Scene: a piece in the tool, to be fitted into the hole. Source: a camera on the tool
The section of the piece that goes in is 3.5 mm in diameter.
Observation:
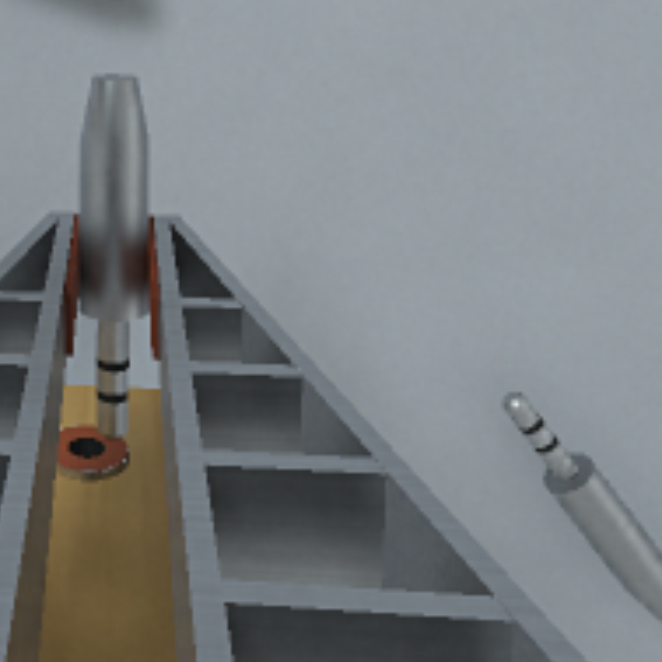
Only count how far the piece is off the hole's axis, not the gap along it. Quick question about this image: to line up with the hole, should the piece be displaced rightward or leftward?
It should be displaced leftward.

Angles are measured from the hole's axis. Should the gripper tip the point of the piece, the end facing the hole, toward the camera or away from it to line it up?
Away from it

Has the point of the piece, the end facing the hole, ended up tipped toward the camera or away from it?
Toward the camera

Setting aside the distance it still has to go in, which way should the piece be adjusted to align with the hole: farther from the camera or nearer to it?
Farther
